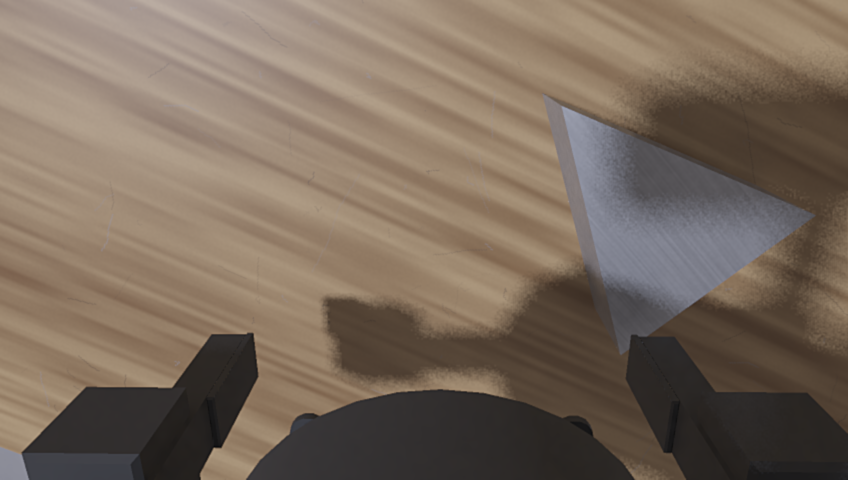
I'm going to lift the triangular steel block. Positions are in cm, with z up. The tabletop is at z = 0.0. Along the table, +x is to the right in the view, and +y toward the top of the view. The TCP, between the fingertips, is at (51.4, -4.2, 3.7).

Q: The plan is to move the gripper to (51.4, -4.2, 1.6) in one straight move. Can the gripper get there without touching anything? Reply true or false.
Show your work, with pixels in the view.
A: Path of the gripper's tip: (440, 355) to (440, 313)
Height above the table: 3.7 cm to 1.6 cm
After 1.2 cm, a finger hits the triangular steel block at (621, 311).
Answer: false
